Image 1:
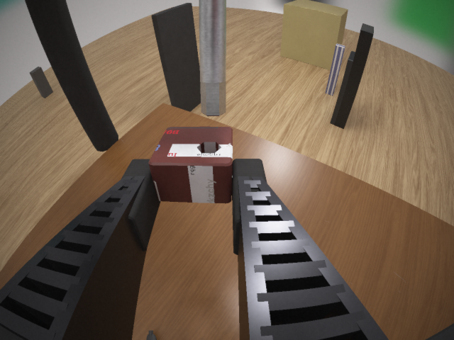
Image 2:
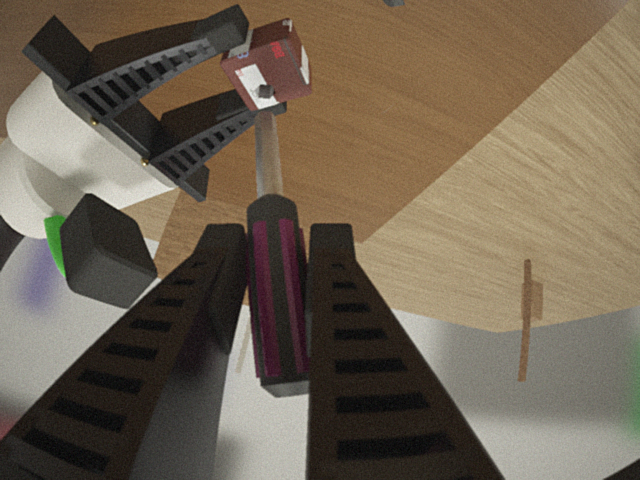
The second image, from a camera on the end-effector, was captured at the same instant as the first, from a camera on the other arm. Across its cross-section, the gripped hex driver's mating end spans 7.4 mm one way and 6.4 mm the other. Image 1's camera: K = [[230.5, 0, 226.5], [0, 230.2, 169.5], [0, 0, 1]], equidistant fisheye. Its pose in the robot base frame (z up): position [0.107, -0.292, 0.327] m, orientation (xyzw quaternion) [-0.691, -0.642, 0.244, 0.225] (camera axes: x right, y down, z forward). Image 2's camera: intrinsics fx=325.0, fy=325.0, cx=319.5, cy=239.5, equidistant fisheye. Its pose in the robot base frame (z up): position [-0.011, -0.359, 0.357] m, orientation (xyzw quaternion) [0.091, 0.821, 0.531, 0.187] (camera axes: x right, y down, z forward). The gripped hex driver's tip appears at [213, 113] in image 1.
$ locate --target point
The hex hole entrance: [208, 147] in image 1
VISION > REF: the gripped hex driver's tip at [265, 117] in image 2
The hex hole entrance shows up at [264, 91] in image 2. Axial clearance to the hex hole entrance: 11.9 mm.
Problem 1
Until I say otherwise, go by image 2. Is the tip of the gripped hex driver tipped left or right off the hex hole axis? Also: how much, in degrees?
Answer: left, 5.5 degrees
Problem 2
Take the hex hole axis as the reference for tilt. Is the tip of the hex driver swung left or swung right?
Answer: It's swung left.
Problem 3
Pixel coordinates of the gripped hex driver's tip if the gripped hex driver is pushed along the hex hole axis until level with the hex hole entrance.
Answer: [267, 95]
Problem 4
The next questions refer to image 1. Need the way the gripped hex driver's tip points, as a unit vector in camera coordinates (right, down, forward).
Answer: [0.00, 0.86, 0.51]
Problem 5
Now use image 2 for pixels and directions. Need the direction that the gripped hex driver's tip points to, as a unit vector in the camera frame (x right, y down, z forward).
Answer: [-0.15, -0.89, 0.42]
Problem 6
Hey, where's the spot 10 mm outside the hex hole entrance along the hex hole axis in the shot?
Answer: [262, 110]
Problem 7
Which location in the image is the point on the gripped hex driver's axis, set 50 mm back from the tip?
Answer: [275, 251]
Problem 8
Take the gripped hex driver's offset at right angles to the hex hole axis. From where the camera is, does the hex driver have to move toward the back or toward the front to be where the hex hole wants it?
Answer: front
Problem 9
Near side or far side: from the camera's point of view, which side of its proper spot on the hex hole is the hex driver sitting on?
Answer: Far side
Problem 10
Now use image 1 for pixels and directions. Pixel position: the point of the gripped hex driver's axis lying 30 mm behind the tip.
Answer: [212, 12]
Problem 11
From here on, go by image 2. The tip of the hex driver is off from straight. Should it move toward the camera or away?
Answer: toward
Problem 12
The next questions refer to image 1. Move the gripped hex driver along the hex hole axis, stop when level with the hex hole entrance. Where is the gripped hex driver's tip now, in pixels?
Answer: [214, 147]
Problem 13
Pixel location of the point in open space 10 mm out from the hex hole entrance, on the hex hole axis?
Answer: [207, 119]
